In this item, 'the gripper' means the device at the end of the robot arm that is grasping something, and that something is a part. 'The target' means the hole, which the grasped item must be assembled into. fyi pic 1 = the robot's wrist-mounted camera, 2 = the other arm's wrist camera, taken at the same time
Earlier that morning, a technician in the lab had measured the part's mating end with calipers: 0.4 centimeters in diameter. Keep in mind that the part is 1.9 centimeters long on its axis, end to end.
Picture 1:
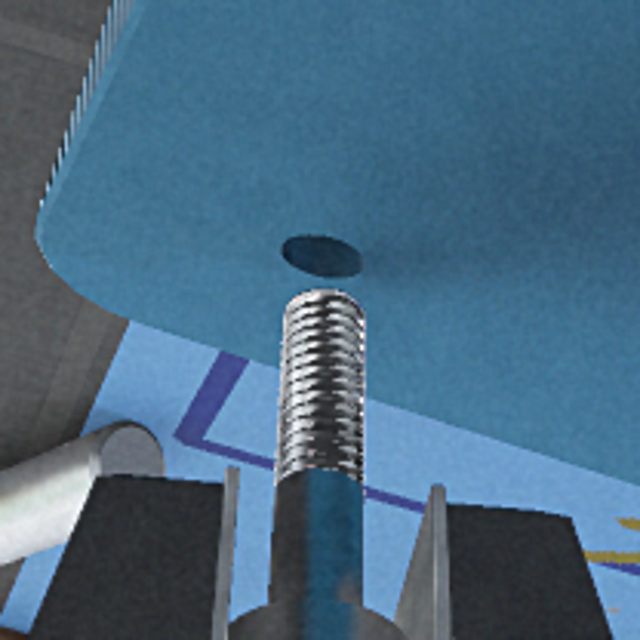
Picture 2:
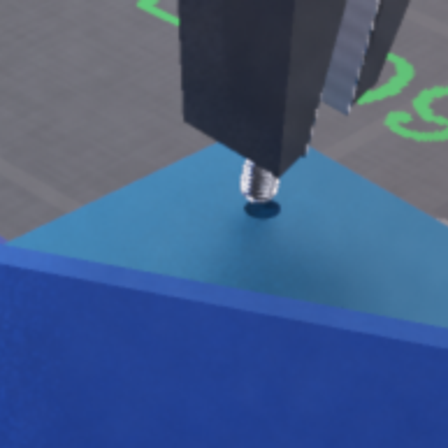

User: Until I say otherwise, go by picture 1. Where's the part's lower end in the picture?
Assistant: [325, 312]
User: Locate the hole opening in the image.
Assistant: [322, 257]
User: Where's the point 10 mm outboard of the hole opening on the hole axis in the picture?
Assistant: [281, 465]
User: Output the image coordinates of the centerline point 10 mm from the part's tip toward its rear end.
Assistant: [318, 514]
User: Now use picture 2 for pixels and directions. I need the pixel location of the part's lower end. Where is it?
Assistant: [258, 190]
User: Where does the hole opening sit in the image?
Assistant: [262, 208]
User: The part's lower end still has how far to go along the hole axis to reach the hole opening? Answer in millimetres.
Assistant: 2.5 mm
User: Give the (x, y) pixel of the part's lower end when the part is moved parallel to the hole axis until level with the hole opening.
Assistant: [256, 209]
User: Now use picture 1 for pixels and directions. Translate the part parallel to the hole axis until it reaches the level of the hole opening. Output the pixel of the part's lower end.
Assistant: [334, 263]
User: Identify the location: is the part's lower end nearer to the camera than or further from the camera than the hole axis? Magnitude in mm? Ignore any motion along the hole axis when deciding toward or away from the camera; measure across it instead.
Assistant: 0.4 mm further
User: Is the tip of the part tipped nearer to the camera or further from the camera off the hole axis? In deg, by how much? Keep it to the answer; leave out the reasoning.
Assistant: 12° further
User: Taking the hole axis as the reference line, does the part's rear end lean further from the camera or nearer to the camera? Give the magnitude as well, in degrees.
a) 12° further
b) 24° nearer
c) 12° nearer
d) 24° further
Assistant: c
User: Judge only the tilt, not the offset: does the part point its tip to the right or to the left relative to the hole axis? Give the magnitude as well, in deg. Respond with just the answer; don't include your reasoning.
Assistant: 8° left
